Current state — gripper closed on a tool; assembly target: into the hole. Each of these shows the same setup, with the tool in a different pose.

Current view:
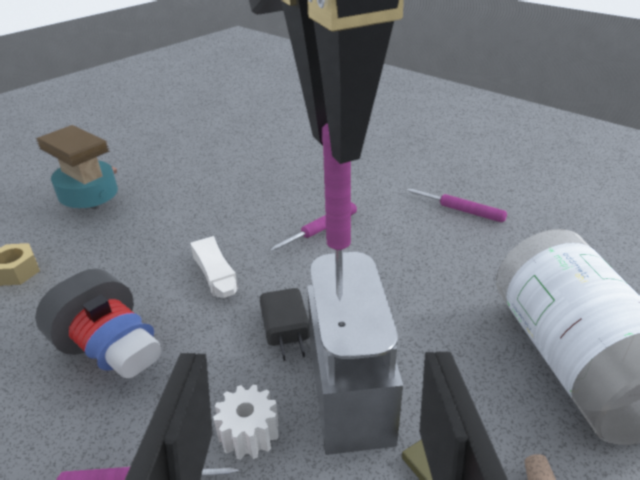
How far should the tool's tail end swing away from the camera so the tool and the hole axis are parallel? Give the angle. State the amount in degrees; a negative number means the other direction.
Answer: 1

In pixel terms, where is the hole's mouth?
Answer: (341, 324)

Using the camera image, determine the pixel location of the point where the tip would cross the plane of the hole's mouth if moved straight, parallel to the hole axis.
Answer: (339, 321)

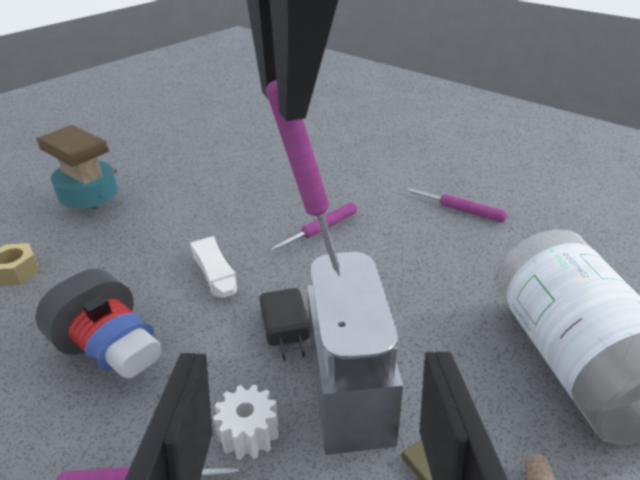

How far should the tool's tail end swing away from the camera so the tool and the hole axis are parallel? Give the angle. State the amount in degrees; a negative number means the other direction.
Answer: -9

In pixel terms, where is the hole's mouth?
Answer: (341, 324)

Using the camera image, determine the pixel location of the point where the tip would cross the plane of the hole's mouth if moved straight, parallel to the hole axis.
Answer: (339, 320)

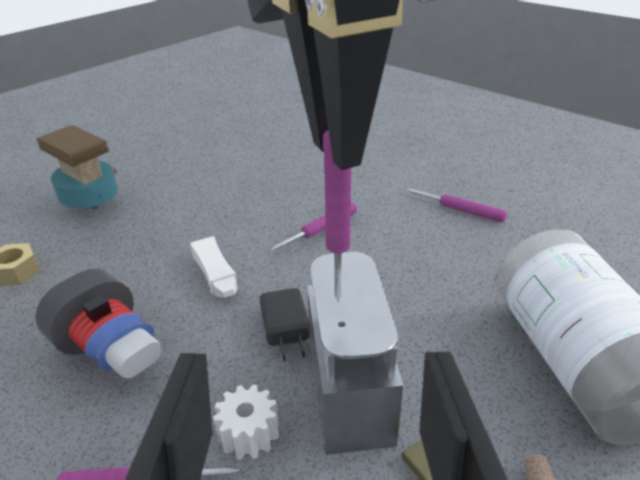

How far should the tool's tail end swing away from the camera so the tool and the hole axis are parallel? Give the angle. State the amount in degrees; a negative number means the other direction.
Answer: 3

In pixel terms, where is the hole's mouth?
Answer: (341, 324)

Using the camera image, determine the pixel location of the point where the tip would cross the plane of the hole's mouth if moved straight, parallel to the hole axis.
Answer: (338, 319)

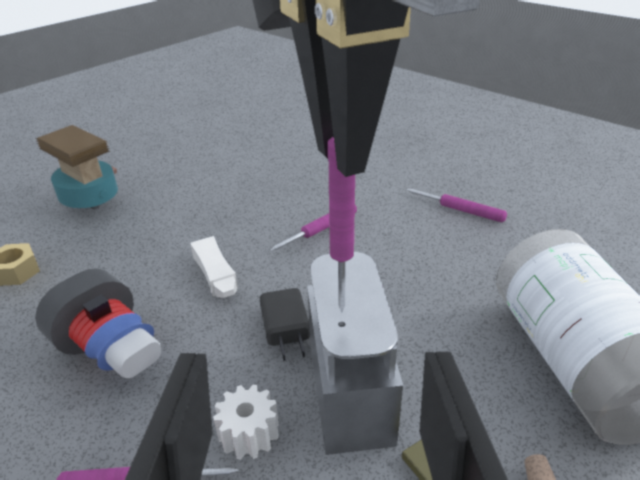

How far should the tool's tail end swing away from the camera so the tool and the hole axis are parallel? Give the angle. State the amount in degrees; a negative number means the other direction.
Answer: 0

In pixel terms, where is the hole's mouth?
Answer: (341, 324)

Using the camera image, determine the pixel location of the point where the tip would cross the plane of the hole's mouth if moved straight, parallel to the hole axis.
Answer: (341, 324)

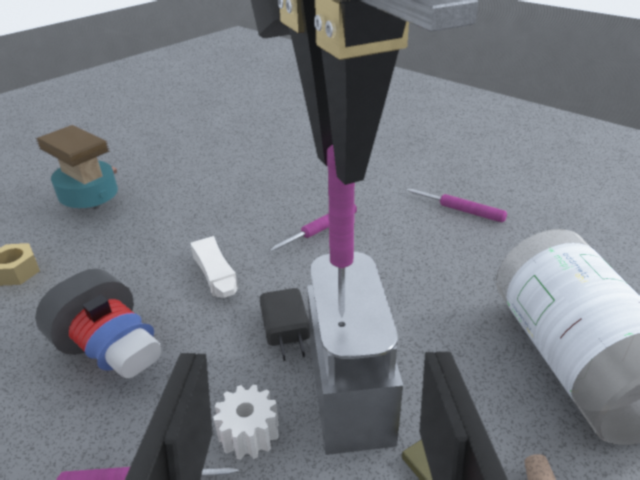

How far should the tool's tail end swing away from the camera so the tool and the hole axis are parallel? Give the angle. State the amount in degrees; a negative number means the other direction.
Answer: 0

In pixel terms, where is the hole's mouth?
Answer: (341, 324)

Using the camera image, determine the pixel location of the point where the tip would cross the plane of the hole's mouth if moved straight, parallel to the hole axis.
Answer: (341, 324)

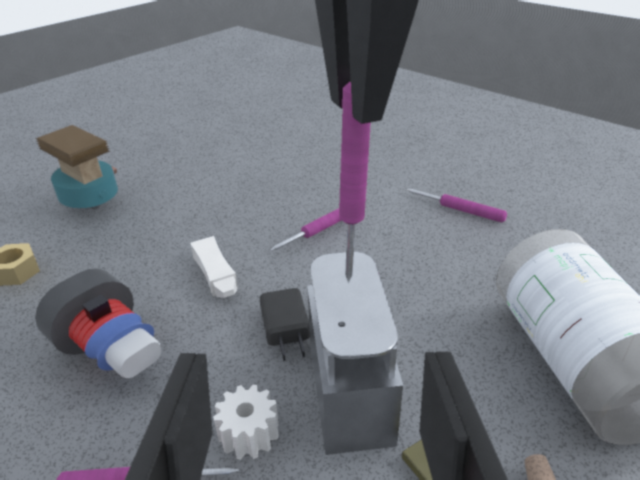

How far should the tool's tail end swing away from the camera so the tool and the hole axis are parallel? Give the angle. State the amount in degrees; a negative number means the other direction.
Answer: -2

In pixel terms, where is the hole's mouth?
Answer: (341, 324)

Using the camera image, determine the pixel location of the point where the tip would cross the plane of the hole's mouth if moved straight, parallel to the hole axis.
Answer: (348, 328)

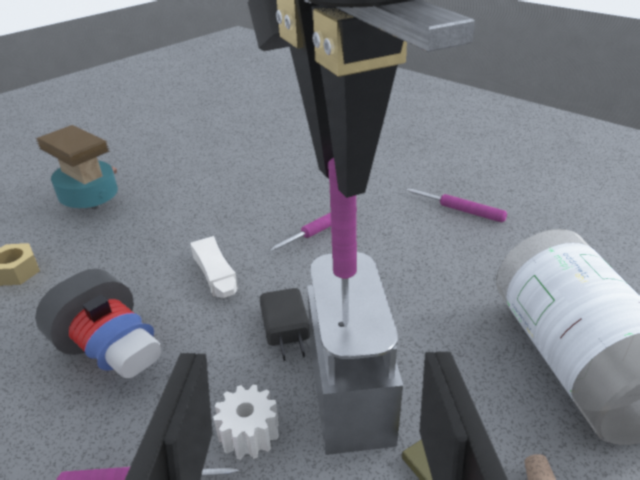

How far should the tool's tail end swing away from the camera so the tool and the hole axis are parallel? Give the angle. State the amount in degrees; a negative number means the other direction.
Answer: 0

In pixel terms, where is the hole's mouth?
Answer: (341, 324)

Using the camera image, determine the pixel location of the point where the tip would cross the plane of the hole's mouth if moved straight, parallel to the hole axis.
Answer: (346, 327)

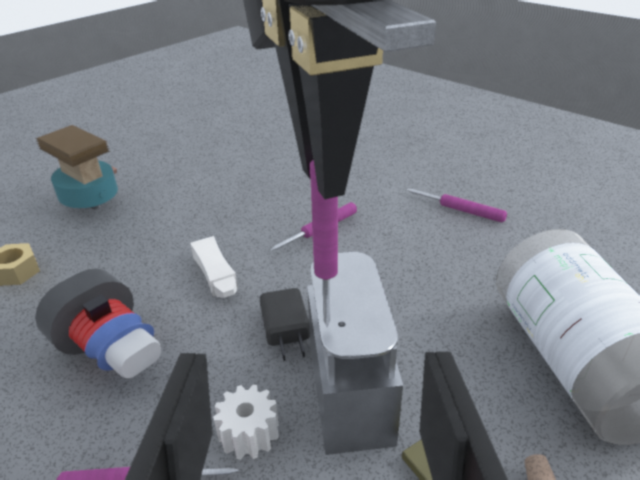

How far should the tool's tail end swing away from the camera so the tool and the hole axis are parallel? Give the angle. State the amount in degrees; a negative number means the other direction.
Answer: 1

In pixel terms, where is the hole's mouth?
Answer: (341, 324)

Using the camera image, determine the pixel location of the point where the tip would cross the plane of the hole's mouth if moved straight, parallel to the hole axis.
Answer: (327, 329)
